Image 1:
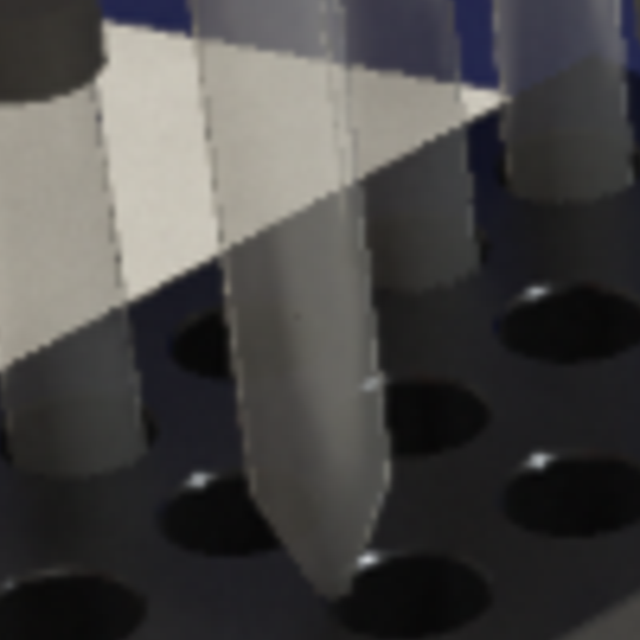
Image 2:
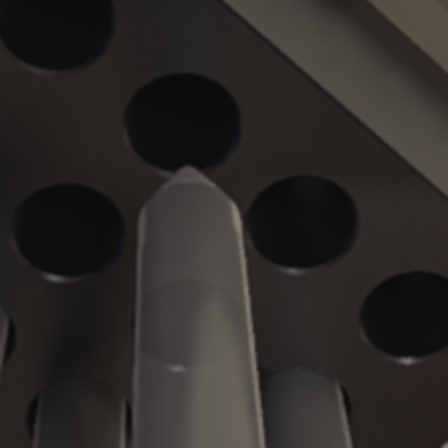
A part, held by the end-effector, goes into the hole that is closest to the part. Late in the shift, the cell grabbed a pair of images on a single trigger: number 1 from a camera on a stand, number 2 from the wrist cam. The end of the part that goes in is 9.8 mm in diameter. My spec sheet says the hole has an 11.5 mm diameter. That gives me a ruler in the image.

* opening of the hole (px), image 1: (409, 593)
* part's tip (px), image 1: (332, 588)
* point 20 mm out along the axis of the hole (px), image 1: (383, 345)
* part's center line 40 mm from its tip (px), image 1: (273, 75)
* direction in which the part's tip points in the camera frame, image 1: [0.01, 0.76, 0.64]
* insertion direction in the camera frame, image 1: [0.01, 0.76, 0.64]
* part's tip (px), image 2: (187, 177)
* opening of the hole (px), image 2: (182, 126)
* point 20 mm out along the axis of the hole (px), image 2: (186, 240)
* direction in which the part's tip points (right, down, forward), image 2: [-0.03, -0.35, 0.94]
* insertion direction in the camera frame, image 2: [-0.03, -0.35, 0.94]
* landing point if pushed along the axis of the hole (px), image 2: (187, 171)
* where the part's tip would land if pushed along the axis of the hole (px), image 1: (333, 600)
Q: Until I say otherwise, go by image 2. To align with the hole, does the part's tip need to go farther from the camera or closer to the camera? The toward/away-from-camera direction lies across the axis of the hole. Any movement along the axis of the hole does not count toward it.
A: closer
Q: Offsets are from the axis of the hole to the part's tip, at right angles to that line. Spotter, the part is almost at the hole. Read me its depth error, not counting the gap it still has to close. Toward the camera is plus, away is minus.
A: -5.3 mm
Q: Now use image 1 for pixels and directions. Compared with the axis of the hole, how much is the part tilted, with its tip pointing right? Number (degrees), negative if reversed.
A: 0.0
